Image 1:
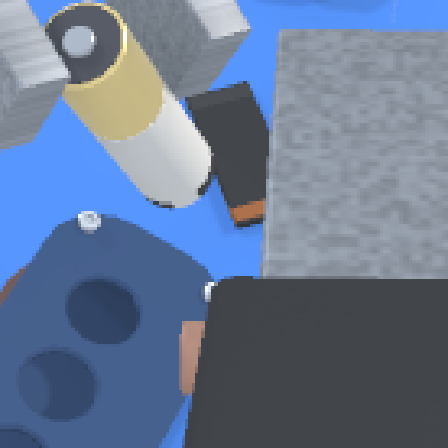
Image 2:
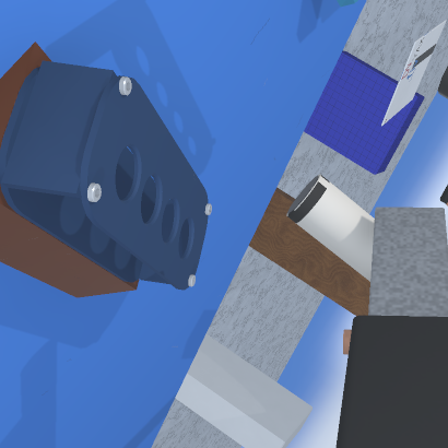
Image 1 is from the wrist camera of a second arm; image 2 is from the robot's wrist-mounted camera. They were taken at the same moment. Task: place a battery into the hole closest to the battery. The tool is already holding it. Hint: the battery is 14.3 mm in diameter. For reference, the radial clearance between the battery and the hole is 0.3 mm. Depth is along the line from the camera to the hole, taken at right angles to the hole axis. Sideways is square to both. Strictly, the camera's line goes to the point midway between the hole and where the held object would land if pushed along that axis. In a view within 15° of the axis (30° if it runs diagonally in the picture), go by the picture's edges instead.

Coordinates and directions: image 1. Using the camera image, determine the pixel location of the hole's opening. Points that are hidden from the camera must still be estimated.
[104, 310]
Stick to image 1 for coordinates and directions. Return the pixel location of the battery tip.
[176, 171]
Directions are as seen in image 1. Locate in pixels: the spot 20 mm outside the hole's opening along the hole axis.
[129, 259]
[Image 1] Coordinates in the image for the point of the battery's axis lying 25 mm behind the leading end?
[132, 113]
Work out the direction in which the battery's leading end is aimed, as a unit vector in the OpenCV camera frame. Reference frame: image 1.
[0.24, 0.30, 0.92]
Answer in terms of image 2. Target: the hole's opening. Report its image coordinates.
[129, 173]
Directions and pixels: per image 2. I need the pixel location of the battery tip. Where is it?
[302, 194]
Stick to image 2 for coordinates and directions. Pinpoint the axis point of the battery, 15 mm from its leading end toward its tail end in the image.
[345, 229]
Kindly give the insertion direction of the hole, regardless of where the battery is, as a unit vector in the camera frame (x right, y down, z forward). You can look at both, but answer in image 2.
[-0.99, -0.14, 0.03]
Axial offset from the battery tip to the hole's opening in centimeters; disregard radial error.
4.8 cm
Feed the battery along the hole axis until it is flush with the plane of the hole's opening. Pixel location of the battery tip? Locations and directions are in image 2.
[126, 169]
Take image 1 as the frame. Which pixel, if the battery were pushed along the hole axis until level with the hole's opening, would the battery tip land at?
[110, 302]
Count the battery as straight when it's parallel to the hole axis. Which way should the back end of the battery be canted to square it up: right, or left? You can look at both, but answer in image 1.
It should be canted right.
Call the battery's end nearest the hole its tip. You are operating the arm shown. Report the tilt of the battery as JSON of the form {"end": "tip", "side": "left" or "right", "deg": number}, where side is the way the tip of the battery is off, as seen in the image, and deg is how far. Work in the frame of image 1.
{"end": "tip", "side": "right", "deg": 25}
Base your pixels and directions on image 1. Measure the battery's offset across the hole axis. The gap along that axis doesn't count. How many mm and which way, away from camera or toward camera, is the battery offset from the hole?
2 mm away from the camera.
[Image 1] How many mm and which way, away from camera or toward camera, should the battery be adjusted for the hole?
2 mm toward the camera.
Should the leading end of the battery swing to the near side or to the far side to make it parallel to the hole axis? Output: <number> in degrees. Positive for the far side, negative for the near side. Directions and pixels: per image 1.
-24
